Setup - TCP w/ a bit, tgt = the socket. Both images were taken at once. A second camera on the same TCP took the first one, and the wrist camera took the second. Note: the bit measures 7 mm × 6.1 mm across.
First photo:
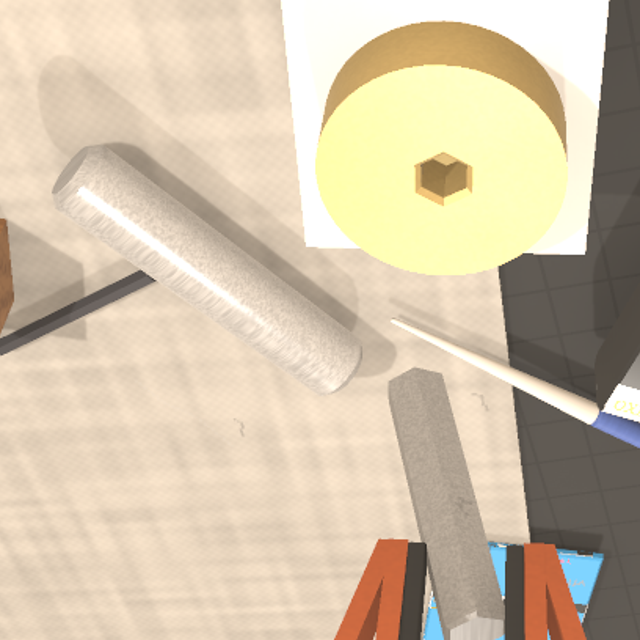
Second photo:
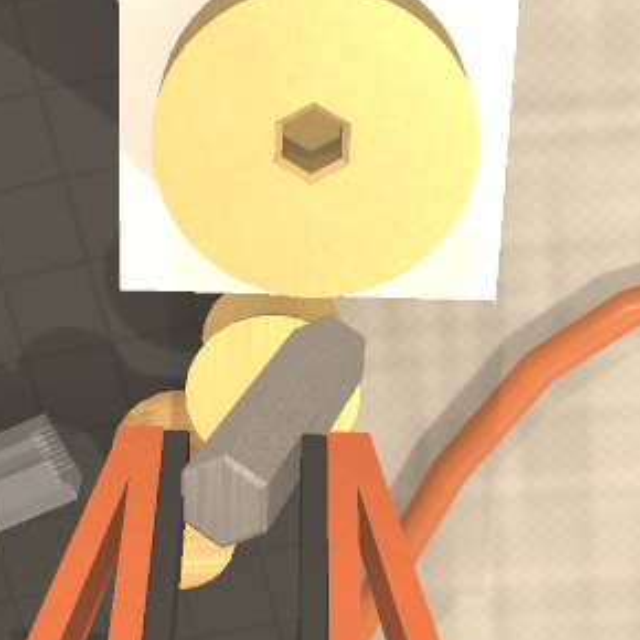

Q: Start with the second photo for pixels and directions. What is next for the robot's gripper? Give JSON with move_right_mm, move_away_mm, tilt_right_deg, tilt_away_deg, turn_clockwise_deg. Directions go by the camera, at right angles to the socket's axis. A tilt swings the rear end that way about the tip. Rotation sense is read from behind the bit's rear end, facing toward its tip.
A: {"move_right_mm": -1.0, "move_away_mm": -3.8, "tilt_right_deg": 14, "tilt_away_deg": 6, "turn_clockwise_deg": 0}
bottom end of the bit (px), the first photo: (414, 385)
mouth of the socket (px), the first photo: (443, 179)
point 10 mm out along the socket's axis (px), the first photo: (440, 224)
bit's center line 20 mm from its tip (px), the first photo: (451, 530)
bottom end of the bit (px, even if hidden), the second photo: (329, 351)
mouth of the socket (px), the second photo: (312, 143)
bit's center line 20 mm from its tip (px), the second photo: (268, 438)
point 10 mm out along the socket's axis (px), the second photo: (312, 175)
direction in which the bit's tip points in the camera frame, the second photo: [0.26, -0.28, 0.93]
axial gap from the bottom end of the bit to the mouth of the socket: 44 mm
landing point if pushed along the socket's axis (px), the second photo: (323, 178)
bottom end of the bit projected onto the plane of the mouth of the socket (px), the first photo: (434, 156)
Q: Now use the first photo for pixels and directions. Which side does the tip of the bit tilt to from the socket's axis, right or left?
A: left
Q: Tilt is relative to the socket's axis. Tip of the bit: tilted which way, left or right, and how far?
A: 14° to the left
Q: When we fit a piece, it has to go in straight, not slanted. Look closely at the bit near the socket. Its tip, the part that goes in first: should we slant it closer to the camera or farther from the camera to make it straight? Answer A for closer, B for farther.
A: B
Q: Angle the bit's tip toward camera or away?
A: away
